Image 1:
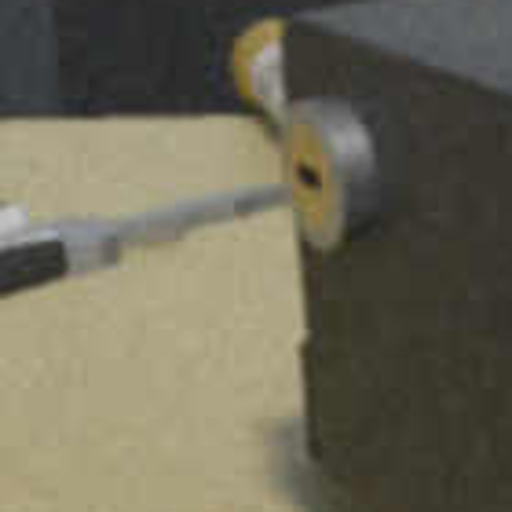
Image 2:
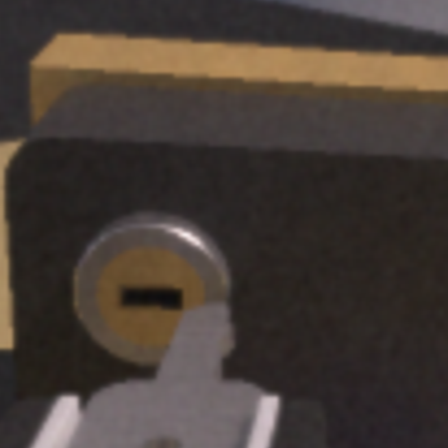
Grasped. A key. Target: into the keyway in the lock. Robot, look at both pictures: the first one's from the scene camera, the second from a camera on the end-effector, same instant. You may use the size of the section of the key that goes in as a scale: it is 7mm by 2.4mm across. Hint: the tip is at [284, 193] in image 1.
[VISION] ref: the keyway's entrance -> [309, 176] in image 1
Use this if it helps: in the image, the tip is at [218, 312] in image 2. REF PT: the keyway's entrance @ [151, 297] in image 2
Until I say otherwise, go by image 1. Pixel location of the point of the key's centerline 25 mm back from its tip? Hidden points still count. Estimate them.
[85, 242]
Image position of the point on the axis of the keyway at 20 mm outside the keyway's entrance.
[160, 207]
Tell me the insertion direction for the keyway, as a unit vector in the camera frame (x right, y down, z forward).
[0.91, -0.14, 0.39]
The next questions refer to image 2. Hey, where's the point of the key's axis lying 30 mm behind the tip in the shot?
[174, 431]
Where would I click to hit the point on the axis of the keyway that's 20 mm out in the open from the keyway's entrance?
[134, 358]
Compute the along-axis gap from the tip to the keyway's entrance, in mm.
7.1 mm
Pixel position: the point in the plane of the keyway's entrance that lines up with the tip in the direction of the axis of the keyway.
[221, 292]
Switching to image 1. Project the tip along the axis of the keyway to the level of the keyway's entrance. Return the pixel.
[337, 182]
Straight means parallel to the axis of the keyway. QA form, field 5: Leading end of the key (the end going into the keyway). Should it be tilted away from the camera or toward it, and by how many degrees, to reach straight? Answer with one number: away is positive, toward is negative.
6°
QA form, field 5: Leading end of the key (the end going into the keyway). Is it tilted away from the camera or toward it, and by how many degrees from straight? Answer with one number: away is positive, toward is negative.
-6°
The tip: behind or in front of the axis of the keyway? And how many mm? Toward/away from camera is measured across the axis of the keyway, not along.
In front, 8.5 mm
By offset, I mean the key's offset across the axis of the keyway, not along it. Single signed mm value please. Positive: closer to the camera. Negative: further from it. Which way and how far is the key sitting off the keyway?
8.5
